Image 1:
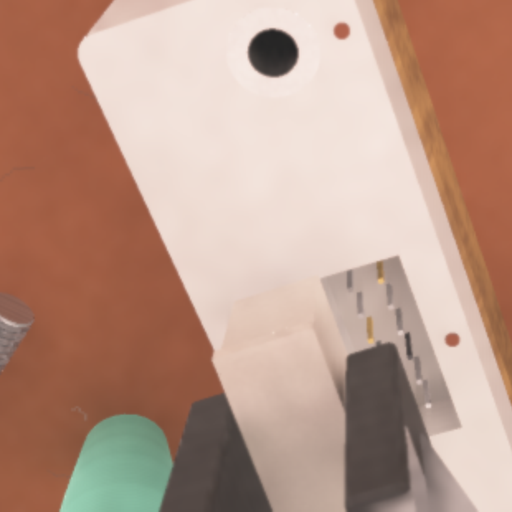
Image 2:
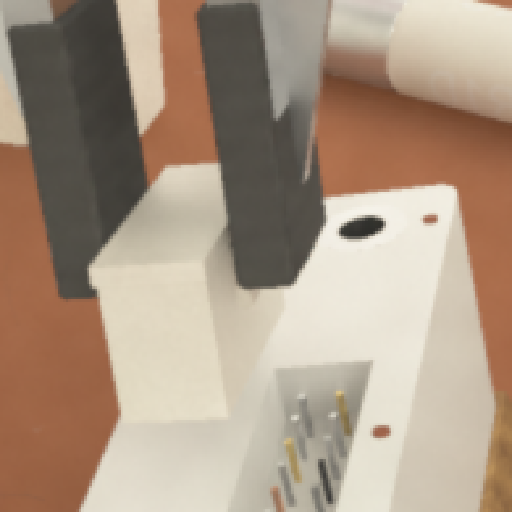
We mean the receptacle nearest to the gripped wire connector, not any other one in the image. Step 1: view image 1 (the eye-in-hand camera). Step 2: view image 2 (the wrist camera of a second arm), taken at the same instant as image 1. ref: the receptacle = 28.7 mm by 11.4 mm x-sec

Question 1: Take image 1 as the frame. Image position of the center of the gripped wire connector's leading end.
[314, 386]
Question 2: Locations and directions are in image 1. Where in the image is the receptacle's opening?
[390, 356]
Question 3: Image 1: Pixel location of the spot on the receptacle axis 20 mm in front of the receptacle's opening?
[398, 460]
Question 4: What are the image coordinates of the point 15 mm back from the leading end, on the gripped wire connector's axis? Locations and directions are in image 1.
[309, 452]
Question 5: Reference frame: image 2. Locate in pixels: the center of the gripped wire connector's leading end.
[208, 364]
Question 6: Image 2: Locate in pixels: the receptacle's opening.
[301, 439]
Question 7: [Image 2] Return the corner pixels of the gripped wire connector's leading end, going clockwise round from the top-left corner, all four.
[191, 314], [285, 309], [228, 421], [123, 425]
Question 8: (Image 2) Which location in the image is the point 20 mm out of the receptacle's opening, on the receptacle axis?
[260, 274]
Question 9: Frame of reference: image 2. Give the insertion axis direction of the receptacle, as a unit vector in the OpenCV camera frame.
[0.23, 0.81, 0.54]
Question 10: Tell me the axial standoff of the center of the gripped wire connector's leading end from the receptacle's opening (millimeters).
7.6 mm
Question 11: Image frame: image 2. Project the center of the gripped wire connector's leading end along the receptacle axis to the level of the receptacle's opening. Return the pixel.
[224, 424]
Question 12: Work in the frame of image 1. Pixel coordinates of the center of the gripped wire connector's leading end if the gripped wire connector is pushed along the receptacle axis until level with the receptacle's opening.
[315, 350]
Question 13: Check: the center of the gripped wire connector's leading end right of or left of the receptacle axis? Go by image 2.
Left
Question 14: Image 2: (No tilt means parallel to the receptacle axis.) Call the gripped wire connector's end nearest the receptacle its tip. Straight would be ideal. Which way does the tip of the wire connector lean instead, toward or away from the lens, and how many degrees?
Toward the lens, 8°
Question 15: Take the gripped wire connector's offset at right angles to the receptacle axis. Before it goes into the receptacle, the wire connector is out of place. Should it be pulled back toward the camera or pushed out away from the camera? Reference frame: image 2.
Pulled back
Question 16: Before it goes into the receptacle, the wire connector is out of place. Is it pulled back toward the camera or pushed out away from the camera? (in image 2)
Pushed out
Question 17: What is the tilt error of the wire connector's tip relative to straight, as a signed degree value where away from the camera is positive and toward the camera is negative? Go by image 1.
+9°
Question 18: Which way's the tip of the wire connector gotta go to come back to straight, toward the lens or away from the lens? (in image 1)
Toward
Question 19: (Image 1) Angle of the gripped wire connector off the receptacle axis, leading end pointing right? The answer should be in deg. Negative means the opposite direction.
0
